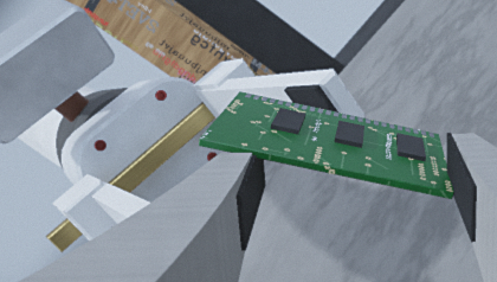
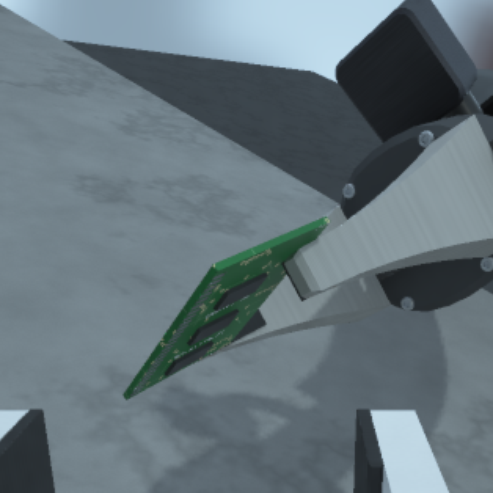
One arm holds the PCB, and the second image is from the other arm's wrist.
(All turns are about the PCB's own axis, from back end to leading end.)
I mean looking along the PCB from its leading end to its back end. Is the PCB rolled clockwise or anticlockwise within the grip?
anticlockwise
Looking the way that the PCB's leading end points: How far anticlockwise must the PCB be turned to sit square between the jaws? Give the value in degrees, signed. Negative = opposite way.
14
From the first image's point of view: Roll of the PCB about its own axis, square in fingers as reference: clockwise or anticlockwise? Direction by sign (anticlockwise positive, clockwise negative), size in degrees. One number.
-14
